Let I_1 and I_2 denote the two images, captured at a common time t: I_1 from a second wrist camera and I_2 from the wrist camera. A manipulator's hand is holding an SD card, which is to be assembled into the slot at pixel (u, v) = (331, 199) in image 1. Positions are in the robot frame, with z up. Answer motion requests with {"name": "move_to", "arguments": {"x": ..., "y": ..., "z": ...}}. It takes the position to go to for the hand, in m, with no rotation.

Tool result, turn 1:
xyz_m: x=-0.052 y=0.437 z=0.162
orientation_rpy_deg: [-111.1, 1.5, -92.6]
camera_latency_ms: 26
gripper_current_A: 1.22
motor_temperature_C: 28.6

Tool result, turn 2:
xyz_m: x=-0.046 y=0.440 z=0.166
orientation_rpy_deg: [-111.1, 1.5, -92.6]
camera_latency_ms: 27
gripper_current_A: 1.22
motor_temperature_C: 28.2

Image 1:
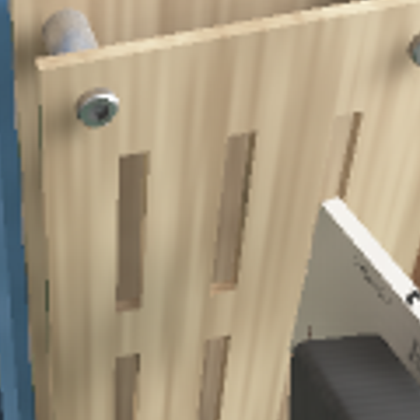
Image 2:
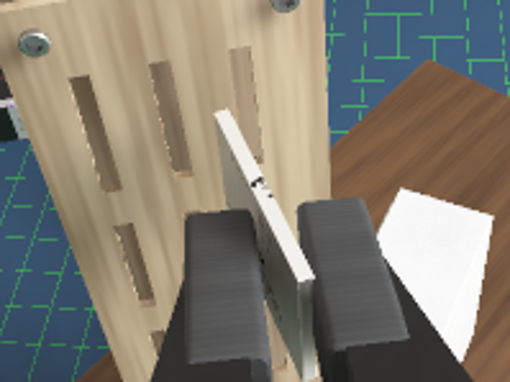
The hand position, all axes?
x=-0.046 y=0.440 z=0.166
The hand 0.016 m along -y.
{"name": "move_to", "arguments": {"x": -0.046, "y": 0.424, "z": 0.166}}
